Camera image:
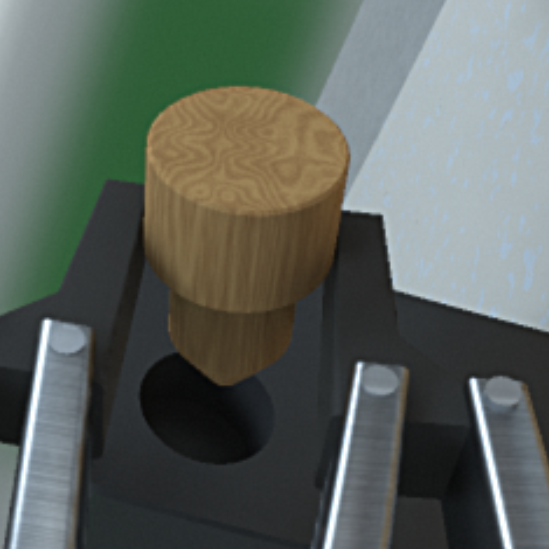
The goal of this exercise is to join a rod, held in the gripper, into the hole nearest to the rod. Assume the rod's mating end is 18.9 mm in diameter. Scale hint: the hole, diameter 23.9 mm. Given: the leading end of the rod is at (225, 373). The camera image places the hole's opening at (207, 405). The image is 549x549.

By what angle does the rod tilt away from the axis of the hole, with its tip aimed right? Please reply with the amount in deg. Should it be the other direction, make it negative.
13
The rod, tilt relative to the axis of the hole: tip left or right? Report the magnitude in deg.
13° right
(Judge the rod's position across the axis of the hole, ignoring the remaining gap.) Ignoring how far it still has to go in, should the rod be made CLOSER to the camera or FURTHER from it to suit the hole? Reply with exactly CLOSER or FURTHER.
FURTHER
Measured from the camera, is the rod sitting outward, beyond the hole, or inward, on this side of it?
Inward
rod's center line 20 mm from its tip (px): (234, 288)
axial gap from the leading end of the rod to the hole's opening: 13.8 mm
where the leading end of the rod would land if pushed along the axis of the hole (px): (201, 420)
